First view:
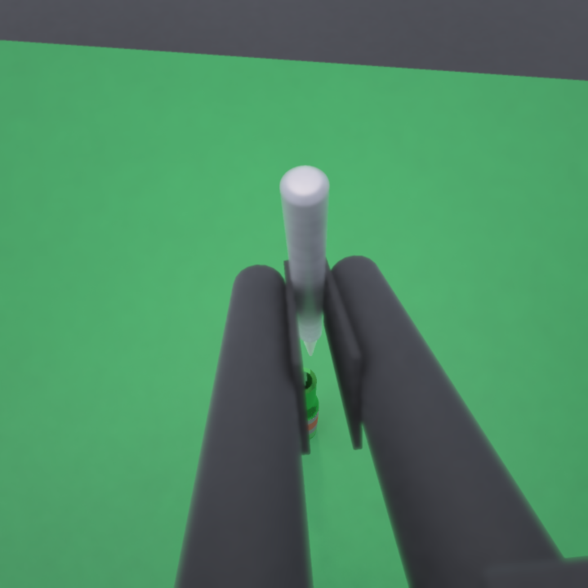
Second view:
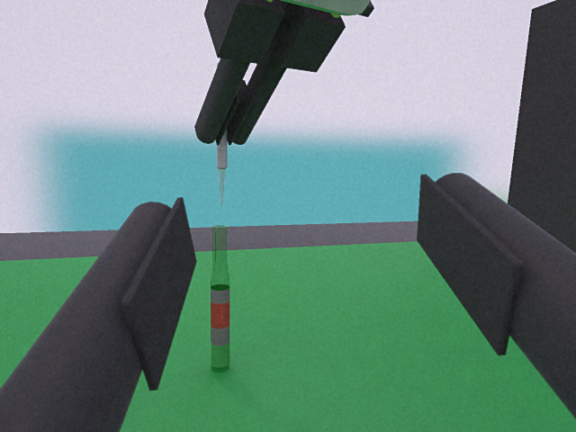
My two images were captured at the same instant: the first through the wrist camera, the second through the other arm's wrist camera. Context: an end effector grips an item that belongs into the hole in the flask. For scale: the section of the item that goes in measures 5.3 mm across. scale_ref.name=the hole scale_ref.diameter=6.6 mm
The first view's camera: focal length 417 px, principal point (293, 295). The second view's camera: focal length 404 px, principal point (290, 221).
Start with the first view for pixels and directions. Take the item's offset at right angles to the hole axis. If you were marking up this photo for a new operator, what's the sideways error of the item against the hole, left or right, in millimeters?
Right, 2.7 mm
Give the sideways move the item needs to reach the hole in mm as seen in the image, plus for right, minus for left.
-2.7 mm
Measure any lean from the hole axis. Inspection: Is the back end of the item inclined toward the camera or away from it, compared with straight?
The back end is inclined 4° toward the camera.
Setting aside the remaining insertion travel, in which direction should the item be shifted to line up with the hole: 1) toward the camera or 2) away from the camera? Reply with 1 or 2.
1
